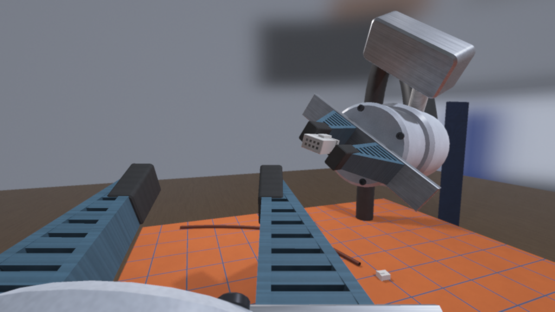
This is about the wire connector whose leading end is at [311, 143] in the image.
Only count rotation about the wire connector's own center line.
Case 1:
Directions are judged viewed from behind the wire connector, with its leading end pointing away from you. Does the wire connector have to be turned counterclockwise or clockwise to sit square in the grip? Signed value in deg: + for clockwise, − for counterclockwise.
-20.0

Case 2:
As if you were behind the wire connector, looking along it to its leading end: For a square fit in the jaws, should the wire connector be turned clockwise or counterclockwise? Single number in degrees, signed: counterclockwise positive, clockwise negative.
+20.0

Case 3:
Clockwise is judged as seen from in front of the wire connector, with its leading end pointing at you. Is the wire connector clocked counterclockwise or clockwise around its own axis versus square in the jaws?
Counterclockwise

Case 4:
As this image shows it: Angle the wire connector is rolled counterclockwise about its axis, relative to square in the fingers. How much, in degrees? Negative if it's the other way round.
+20.0
